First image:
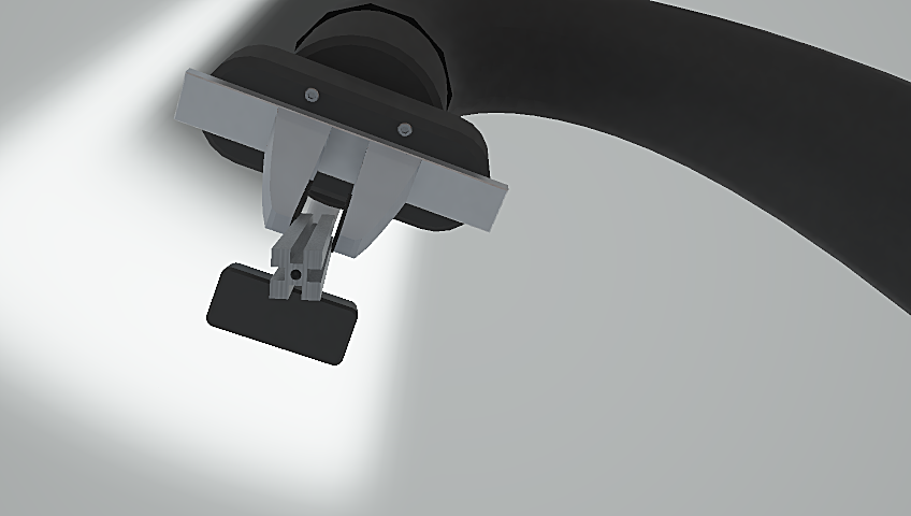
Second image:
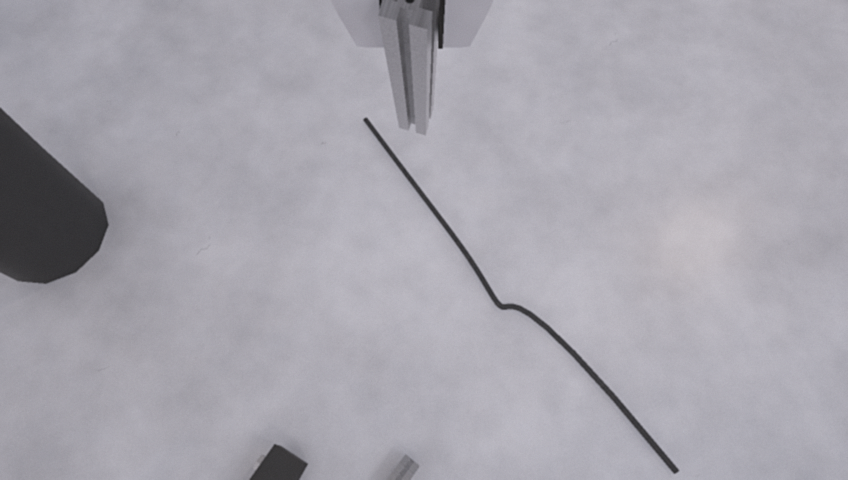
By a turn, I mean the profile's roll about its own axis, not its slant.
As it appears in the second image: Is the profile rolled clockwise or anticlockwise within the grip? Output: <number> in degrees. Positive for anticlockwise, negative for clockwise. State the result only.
-16
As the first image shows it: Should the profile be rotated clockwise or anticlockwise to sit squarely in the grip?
clockwise
